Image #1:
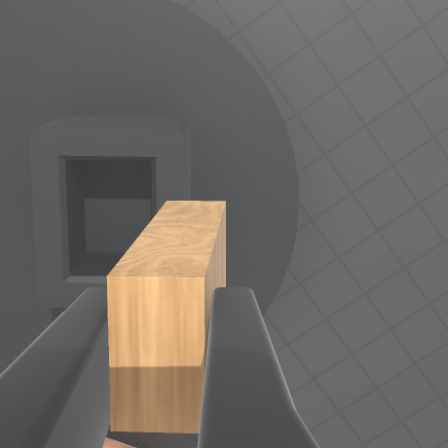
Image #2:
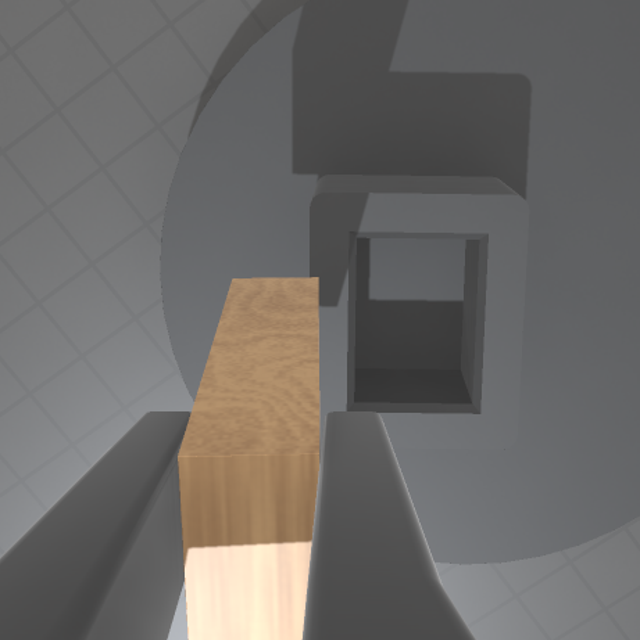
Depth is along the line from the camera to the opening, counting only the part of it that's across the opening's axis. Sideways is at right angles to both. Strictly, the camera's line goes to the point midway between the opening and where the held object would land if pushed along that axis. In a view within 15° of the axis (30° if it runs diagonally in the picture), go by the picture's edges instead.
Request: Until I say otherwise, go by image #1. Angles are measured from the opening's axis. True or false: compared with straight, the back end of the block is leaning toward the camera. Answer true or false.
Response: true

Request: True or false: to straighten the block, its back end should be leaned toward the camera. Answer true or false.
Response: false

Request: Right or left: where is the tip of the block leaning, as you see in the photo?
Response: right

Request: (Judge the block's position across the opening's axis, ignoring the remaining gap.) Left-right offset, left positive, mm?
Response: -21 mm

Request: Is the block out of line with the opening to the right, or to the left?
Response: right

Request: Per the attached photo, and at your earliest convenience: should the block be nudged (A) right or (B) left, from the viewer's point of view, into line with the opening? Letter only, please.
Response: B
